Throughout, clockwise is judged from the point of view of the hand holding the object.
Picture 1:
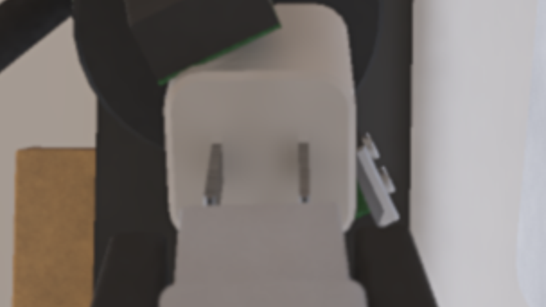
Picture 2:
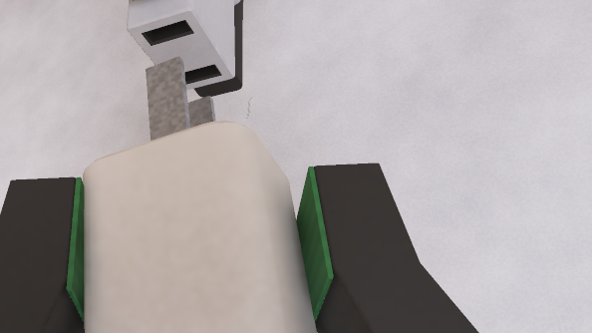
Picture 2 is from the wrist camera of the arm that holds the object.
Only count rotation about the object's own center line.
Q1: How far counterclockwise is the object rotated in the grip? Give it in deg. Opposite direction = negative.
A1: +23
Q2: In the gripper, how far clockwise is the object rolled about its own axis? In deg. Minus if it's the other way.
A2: -23
